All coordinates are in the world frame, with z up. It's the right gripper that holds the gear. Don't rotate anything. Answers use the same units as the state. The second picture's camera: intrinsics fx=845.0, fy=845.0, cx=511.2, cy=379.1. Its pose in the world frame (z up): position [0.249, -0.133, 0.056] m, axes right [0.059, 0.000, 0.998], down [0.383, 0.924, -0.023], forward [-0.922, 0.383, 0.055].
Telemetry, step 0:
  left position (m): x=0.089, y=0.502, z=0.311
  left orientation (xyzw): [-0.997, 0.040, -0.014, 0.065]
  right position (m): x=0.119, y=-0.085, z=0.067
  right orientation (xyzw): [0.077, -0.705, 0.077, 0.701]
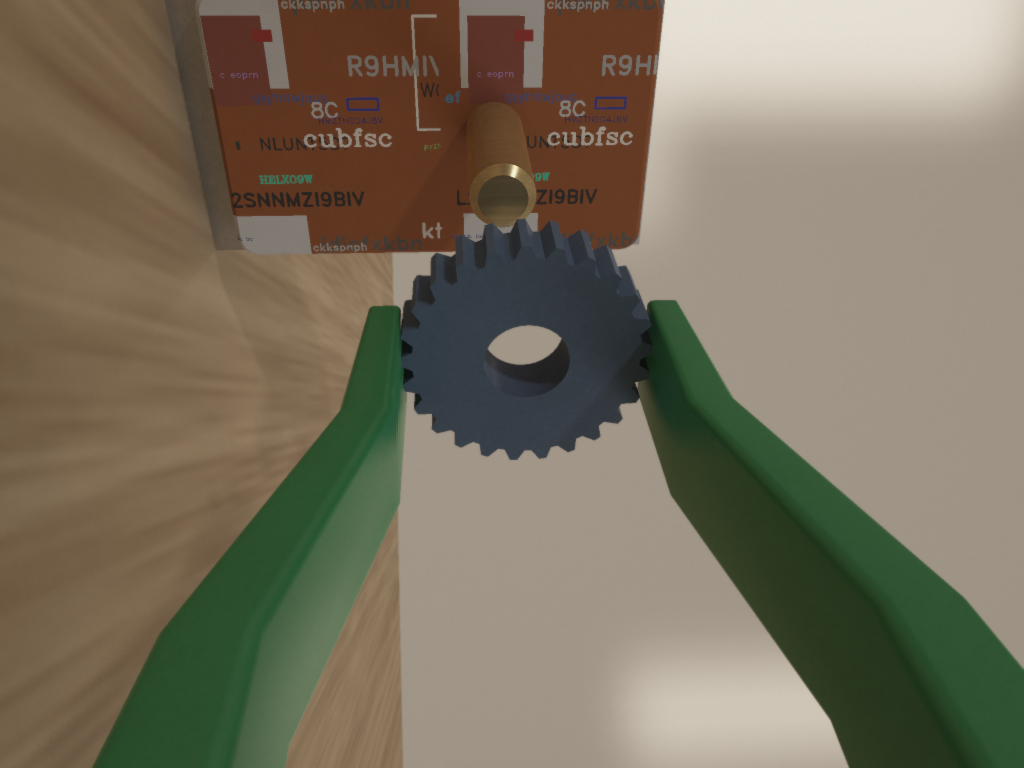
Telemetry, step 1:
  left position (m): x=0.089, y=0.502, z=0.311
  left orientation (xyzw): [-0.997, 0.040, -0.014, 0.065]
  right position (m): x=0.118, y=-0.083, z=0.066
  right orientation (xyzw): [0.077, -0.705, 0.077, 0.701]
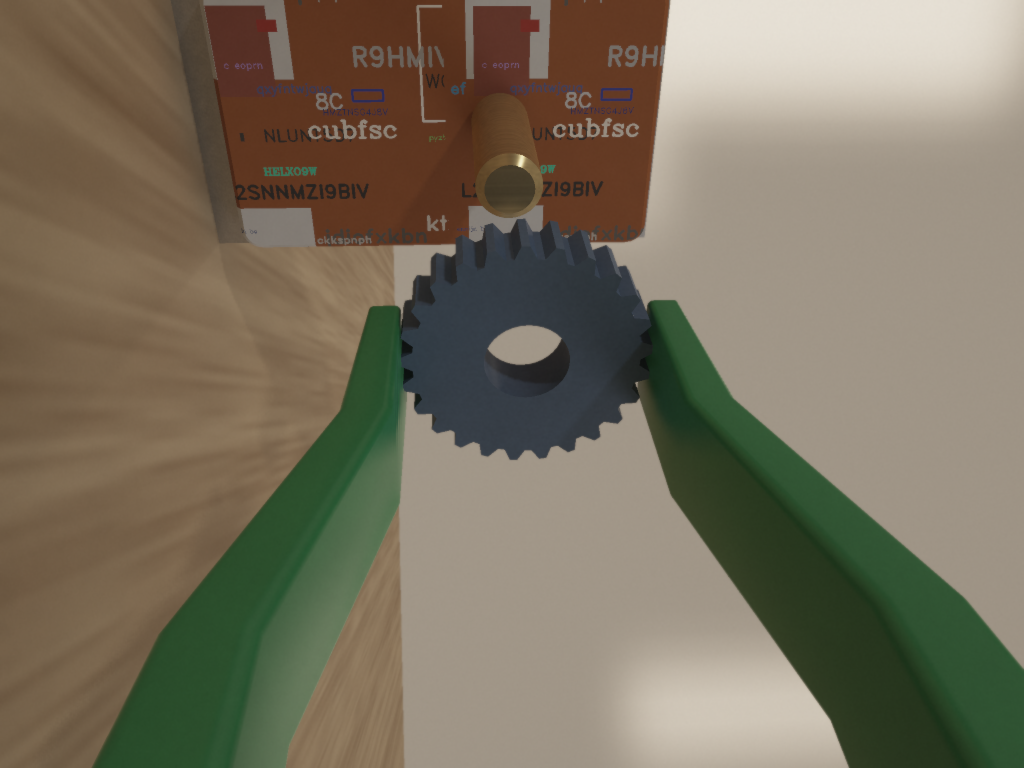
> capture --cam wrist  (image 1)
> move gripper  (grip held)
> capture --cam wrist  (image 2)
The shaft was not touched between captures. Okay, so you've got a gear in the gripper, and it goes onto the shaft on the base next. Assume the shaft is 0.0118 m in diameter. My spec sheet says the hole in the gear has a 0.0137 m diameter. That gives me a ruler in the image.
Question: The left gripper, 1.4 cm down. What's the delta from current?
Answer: x=0.000, y=0.000, z=-0.014
